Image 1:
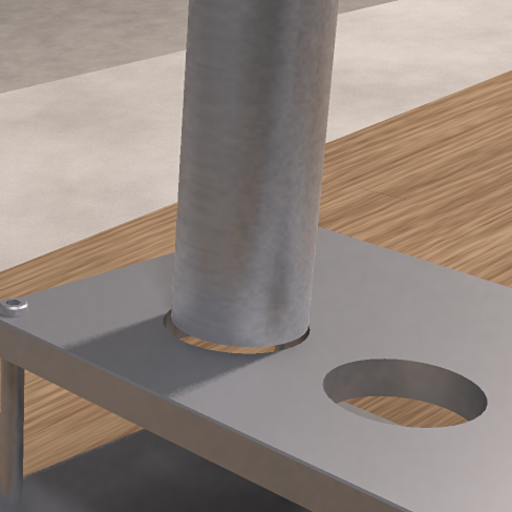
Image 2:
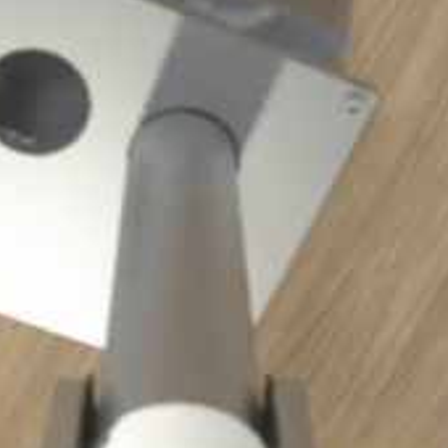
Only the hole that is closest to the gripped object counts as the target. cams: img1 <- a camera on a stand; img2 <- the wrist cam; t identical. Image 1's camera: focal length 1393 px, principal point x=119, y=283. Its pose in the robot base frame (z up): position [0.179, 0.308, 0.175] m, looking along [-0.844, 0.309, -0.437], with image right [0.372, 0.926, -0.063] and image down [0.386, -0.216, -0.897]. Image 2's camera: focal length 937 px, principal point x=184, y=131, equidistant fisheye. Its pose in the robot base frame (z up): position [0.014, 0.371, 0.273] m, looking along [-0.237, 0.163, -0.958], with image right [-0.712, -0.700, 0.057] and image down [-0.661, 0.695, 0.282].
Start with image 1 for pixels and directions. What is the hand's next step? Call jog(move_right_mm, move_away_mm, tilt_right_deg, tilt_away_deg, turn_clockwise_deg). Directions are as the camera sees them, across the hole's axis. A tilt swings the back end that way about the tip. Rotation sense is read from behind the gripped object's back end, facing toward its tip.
jog(-0.6, 0.3, 0, 0, 0)
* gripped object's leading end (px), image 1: x=239, y=319
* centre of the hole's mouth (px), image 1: x=236, y=324
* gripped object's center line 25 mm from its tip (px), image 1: x=248, y=202
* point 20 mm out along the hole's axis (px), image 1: x=242, y=231
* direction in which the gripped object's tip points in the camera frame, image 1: [-0.04, 0.94, 0.35]
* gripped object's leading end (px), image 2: x=181, y=162
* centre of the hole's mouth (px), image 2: x=183, y=160
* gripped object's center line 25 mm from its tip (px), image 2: x=180, y=208
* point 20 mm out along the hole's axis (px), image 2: x=183, y=196
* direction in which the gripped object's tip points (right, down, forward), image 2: [0.00, -0.40, 0.92]
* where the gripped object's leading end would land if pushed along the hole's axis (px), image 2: x=181, y=160
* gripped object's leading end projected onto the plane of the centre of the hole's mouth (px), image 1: x=239, y=325

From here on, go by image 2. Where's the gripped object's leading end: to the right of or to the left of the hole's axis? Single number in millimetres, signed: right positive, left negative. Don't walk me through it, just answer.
-0.7

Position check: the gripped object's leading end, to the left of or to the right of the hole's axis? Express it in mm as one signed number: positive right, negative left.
-0.7
